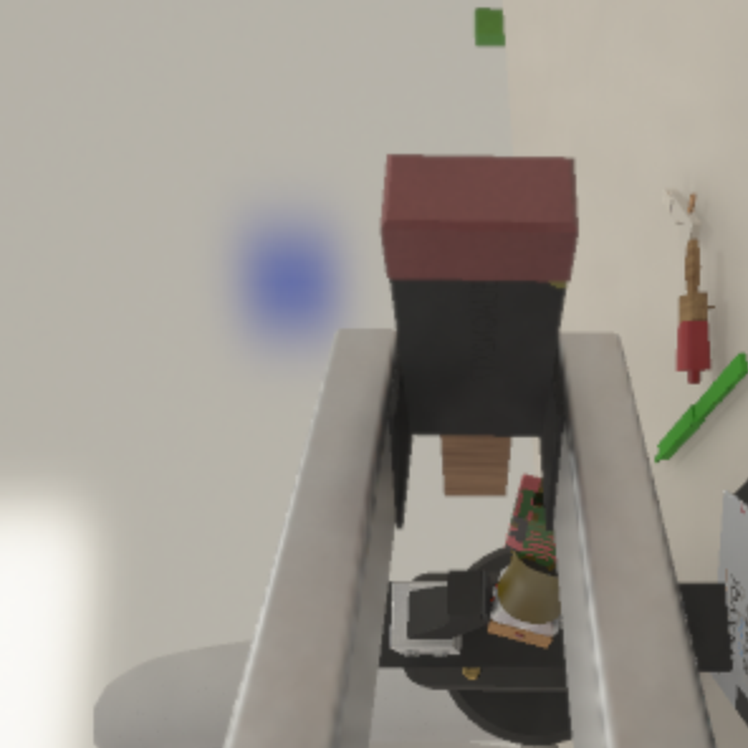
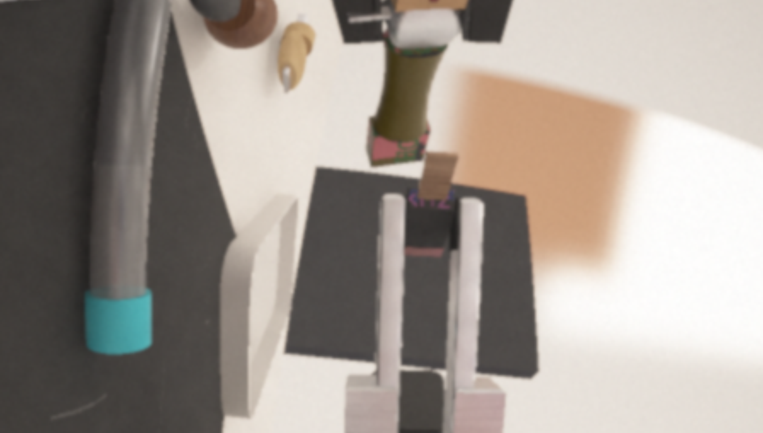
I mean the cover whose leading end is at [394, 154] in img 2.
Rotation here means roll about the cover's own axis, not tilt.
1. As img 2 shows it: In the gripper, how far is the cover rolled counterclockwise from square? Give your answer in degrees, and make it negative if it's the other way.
13.0

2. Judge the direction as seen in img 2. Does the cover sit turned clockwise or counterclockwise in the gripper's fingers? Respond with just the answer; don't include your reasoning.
Counterclockwise

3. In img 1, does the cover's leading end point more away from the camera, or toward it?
Toward

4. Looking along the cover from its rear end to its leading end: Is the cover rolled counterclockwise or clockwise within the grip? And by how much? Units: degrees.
13.0° counterclockwise

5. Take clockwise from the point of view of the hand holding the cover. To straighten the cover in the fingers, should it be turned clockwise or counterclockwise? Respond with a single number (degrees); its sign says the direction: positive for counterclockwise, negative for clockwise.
-13.0
